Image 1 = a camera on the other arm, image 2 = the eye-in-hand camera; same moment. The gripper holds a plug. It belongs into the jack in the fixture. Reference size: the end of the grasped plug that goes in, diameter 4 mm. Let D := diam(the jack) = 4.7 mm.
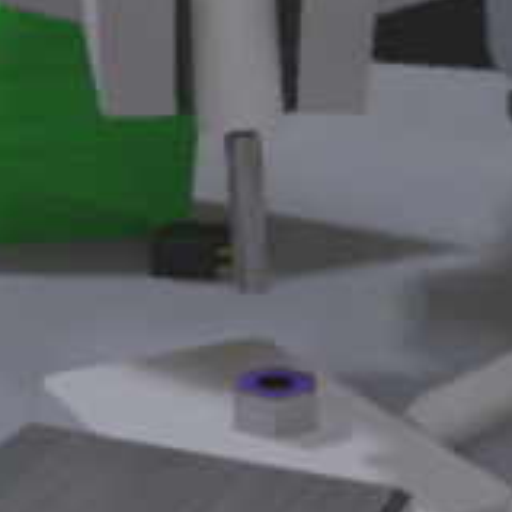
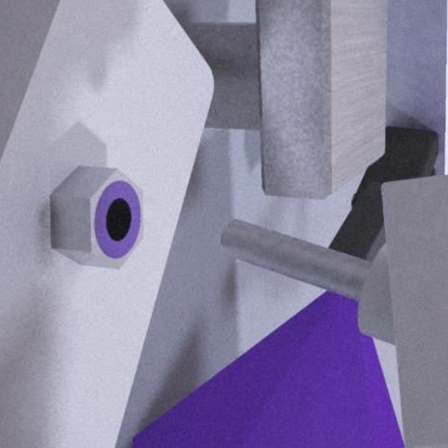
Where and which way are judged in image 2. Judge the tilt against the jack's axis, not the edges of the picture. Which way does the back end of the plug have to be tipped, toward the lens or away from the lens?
Away from the lens
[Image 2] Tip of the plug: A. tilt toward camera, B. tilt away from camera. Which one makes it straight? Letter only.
A
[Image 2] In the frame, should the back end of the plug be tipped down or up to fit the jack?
up
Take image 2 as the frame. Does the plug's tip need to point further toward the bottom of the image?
Yes
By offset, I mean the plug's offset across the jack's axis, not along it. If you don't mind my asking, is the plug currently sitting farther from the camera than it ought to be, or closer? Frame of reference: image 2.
farther
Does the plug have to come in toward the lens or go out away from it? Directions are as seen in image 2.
in
